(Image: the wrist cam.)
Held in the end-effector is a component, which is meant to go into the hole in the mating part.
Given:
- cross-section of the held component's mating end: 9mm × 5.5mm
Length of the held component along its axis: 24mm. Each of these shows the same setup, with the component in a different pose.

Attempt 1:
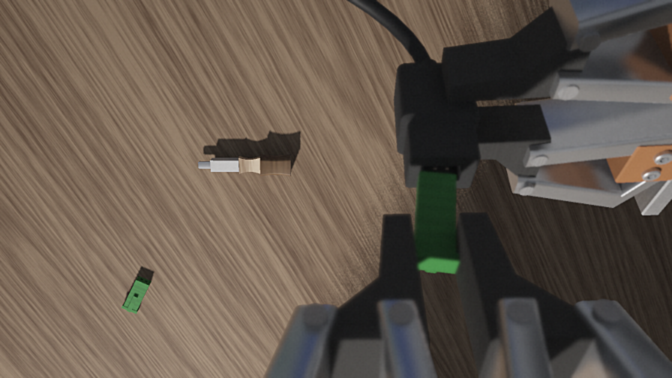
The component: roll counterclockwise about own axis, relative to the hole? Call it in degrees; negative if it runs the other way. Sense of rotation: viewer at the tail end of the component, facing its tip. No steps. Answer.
+0.6

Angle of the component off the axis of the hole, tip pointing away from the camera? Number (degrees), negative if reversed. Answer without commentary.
+1.8

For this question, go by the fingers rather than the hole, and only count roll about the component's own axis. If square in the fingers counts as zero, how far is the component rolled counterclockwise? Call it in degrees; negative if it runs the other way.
+0.1

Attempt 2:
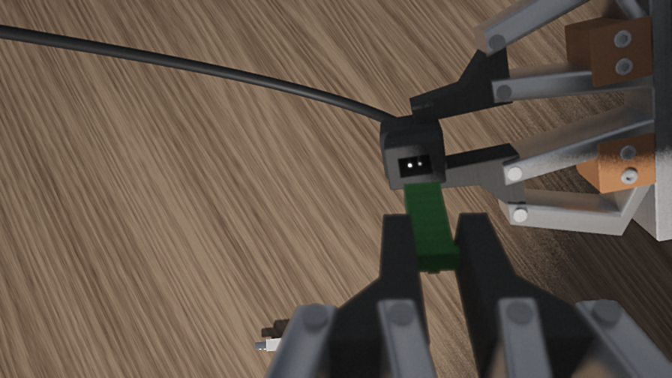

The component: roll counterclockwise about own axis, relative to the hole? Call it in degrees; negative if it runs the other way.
-7.0

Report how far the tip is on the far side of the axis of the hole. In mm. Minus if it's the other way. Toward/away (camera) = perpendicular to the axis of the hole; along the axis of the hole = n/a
-1

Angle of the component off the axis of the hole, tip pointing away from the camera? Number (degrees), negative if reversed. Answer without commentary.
-21.4

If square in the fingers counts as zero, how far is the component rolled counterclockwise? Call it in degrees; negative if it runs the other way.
+3.6

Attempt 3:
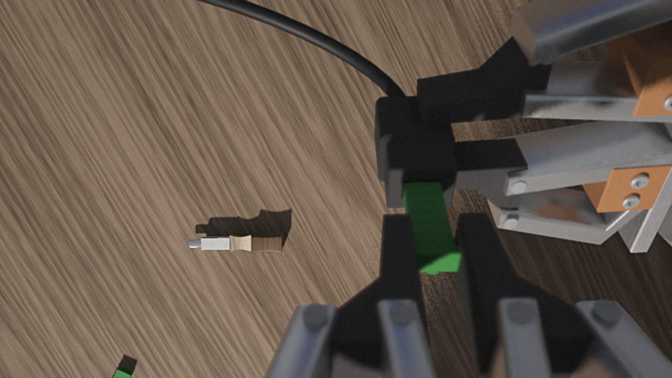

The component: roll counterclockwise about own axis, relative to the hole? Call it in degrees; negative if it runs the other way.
0.0

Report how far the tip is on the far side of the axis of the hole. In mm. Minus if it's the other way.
0

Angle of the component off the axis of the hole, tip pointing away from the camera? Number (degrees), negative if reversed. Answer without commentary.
0.0

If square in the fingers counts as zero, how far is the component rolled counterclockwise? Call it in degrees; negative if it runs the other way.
0.0

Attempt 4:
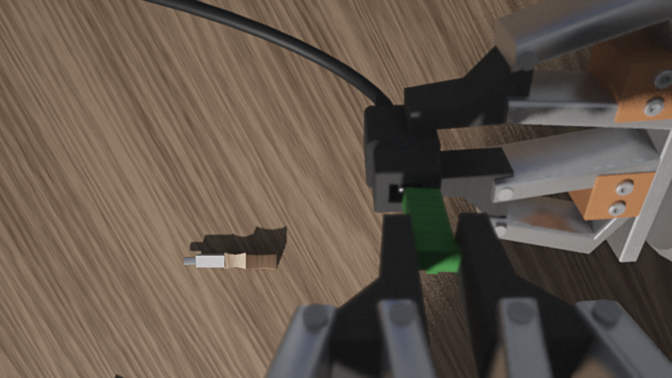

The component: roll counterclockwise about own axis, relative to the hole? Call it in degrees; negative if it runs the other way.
-4.6

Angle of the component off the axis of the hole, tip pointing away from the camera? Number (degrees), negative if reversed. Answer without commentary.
+3.1

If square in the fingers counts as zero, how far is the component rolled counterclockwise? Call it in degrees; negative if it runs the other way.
-4.6

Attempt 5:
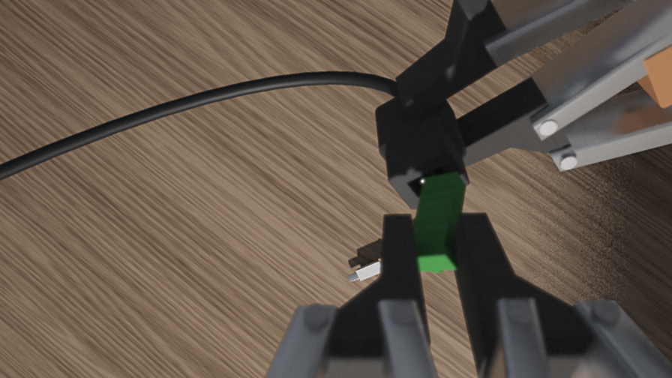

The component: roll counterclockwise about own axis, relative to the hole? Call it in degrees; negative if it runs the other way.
-1.0

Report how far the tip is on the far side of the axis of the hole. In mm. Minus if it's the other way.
-1

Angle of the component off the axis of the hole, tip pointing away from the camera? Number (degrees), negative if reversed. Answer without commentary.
-7.1

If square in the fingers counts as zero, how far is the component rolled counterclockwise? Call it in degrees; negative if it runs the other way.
+33.6

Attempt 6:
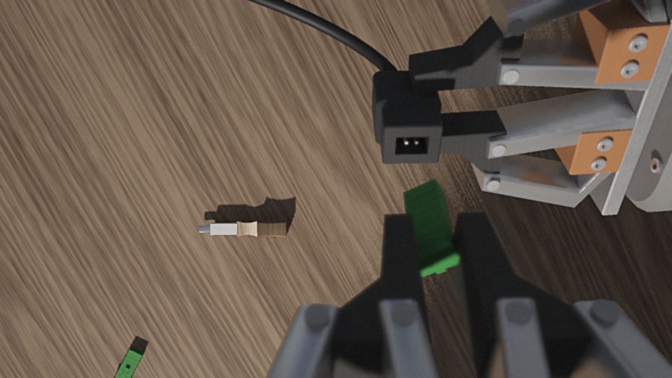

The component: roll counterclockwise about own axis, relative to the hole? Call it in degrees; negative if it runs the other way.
+31.4

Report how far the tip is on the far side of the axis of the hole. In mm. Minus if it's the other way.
-2

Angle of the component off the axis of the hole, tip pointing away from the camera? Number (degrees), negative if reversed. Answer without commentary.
+0.5

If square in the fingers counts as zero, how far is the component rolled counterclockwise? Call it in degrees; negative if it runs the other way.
+31.4
